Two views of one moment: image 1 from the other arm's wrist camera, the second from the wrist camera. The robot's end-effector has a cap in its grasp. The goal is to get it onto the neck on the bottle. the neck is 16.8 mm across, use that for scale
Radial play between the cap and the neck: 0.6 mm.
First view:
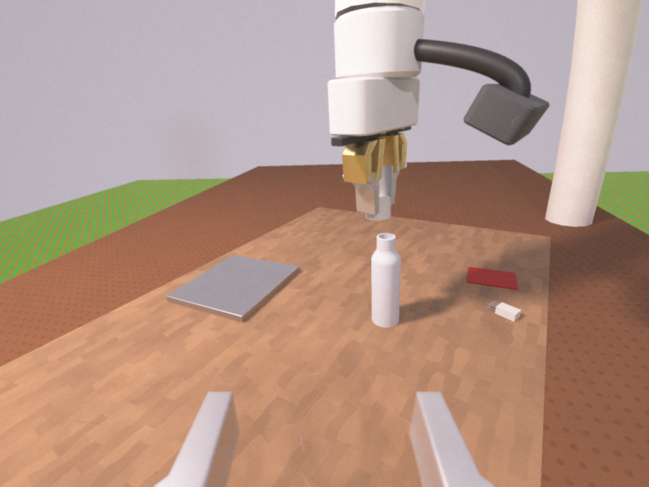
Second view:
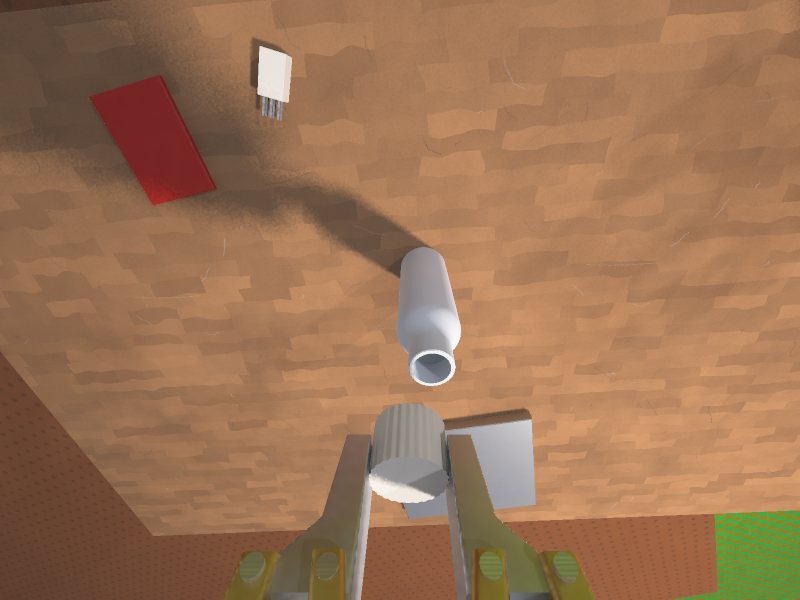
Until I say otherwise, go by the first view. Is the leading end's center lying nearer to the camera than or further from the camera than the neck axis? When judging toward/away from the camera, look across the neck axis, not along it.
Further

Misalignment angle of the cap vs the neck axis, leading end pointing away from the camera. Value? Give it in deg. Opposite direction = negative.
-2
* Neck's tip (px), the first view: [386, 236]
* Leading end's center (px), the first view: [378, 216]
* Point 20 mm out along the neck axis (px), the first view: [386, 215]
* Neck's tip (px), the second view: [431, 368]
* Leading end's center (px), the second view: [409, 427]
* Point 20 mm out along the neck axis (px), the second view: [435, 413]
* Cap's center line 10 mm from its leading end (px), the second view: [409, 455]
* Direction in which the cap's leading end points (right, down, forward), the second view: [0.02, -0.49, 0.87]
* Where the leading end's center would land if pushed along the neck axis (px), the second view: [409, 395]
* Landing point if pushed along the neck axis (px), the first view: [378, 231]
